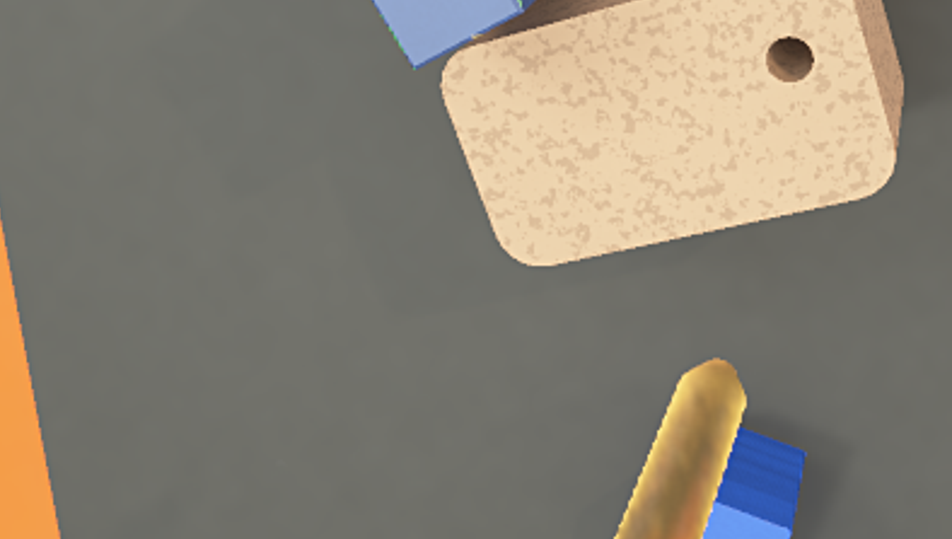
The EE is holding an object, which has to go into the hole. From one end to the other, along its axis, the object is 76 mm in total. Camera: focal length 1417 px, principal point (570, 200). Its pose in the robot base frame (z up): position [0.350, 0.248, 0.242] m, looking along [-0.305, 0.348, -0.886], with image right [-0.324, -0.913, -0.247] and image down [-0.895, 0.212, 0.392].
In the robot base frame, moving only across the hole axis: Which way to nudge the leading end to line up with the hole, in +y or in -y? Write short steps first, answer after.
Move right ≈ -3.9 mm, along [-0.55, -0.84, 0.00]
Move away from the camera ≈ -4.5 mm, along [-0.84, 0.55, 0.00]
y: -3.9 × -0.84 + -4.5 × 0.55 = 0.8 mm
So: +y
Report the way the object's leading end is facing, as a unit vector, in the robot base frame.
[0.01, -0.04, -1.00]
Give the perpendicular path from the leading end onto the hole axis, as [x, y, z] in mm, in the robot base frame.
[5.9, 0.8, 0.0]
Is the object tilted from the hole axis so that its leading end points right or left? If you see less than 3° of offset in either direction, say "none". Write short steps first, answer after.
Leading end at (718, 375)
20 mm back along its center line: (675, 494)
If it were straight, that would be at (683, 490)
The difference has a component of 6.4 px left
At about 11.57 px/mm, that's 6.4 / 11.57 = 0.6 mm
Its rear end leans asin(0.6 / 20) = 2° that way, so its leading end points right
So: none
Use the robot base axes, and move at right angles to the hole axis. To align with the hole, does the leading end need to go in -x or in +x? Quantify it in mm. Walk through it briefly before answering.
Move right ≈ -3.9 mm, along [-0.55, -0.84, 0.00]
Move away from the camera ≈ -4.5 mm, along [-0.84, 0.55, 0.00]
x: -3.9 × -0.55 + -4.5 × -0.84 = 5.9 mm
So: 5.9 mm +x
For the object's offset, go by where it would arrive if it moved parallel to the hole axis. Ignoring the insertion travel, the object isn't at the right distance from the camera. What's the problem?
It's too far from the camera.
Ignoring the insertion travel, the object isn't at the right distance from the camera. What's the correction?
Bring it closer to the camera.
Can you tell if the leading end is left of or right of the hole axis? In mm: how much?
3.9 mm right
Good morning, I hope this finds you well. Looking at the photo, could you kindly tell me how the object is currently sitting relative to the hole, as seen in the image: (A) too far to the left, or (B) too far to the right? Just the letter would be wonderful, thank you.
B
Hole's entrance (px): (789, 59)
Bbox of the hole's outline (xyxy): [765, 36, 813, 82]
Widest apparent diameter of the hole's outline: 48 px
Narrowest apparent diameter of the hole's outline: 45 px
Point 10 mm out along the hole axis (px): (782, 80)
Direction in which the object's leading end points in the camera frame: [0.28, -0.41, 0.87]
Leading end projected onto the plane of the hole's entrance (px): (805, 94)
